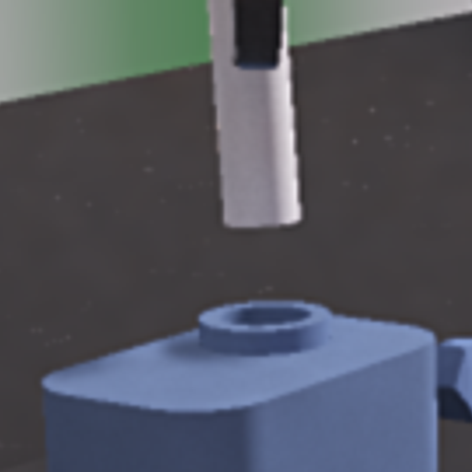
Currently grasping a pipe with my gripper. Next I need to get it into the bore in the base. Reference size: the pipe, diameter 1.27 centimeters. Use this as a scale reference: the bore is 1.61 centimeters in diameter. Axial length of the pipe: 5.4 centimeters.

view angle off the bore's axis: 77°
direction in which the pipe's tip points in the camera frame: [0.04, 0.99, 0.14]
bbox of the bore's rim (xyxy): [218, 305, 311, 326]
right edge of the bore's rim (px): [311, 313]
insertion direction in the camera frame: [0.00, 0.98, 0.19]
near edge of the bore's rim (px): [265, 325]
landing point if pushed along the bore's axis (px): [265, 314]
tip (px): [262, 221]
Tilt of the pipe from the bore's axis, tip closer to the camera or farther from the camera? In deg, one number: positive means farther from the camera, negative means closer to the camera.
-3
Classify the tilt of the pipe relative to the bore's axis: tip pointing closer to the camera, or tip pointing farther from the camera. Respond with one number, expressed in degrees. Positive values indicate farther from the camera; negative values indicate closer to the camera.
-3
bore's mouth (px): [265, 315]
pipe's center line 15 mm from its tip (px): [255, 135]
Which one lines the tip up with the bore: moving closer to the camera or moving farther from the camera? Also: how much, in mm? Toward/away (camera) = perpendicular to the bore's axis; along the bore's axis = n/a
Unclear from this view: somewhere between 10.0 mm closer and 2.0 mm farther. I'd look again from closer, or from another side.
